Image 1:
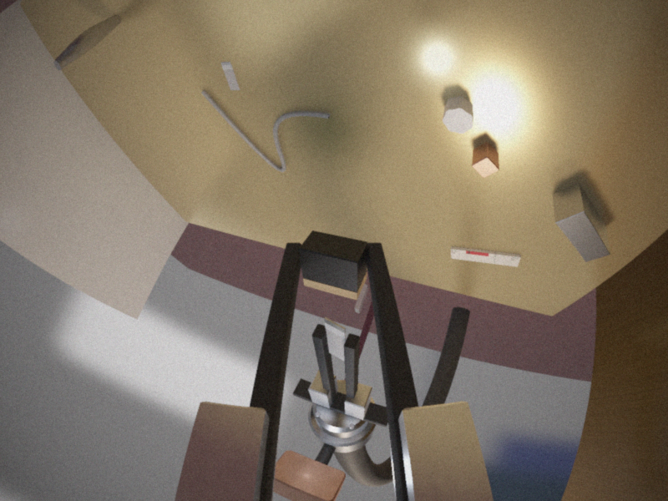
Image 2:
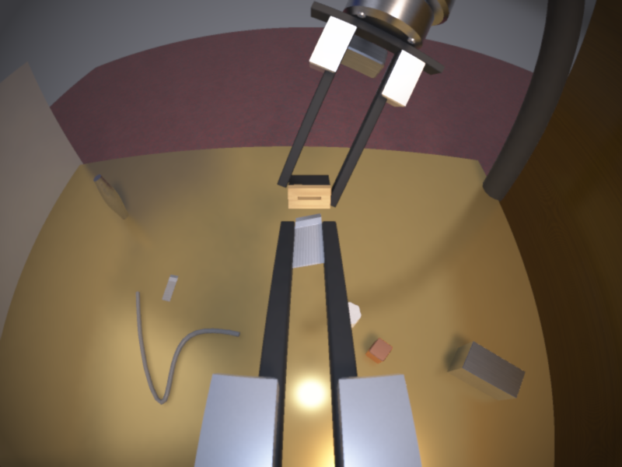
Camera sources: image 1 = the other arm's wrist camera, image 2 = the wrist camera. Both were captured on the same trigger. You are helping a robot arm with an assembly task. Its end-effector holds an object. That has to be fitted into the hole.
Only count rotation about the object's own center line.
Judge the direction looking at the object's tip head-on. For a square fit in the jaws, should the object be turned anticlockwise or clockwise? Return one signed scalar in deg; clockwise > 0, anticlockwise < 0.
-13

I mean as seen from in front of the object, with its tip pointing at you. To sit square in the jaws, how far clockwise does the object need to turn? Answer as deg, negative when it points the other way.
-13

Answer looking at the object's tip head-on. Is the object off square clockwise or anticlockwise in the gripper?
Clockwise

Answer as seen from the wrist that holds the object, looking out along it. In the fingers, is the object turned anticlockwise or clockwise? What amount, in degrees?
Anticlockwise, 13°

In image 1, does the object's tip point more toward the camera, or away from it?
Toward
